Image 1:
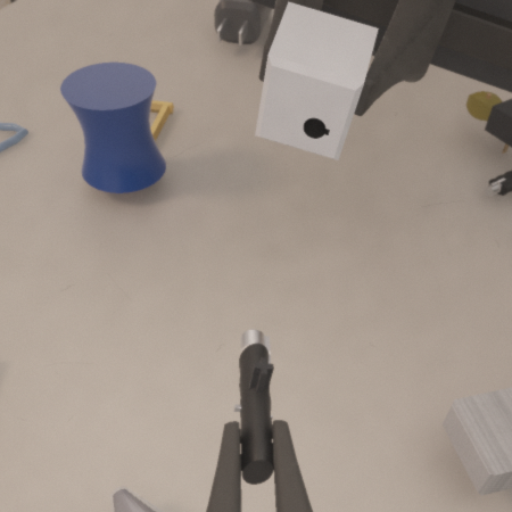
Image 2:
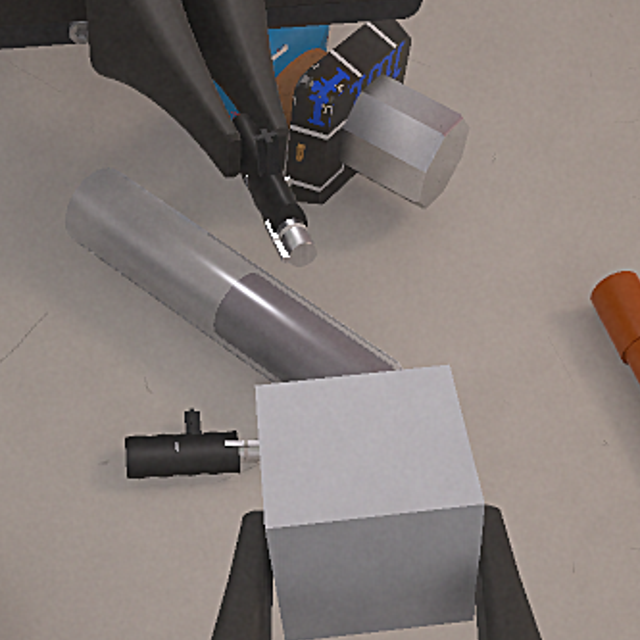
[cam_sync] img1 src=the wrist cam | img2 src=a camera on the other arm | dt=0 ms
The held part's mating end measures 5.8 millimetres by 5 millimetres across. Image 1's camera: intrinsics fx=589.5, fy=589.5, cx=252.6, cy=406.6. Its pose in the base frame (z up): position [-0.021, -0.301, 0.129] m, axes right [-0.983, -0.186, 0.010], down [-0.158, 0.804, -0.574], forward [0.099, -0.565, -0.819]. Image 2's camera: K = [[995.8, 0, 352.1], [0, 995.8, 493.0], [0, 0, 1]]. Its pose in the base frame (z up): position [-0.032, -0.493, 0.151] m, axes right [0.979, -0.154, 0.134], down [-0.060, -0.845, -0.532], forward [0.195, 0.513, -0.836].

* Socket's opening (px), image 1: (314, 128)
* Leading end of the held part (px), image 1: (253, 337)
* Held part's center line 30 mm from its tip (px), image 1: (257, 470)
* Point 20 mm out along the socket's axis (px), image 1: (295, 191)
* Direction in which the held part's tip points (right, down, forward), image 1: [-0.03, -0.85, 0.52]
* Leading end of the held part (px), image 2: (303, 255)
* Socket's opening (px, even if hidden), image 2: (331, 450)
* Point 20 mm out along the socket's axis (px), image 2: (316, 336)
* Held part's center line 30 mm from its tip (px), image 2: (243, 140)
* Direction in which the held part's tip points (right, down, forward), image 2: [0.37, 0.78, -0.51]
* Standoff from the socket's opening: 51.1 mm
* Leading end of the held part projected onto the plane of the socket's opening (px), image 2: (335, 506)
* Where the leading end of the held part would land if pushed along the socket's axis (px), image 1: (305, 164)
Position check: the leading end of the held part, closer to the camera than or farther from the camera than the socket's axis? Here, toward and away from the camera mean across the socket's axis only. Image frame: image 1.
Farther
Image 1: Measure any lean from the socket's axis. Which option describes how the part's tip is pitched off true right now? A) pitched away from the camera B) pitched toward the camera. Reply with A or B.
A
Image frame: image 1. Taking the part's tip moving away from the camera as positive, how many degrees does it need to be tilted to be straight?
-8°
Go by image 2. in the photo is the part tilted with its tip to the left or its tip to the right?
right
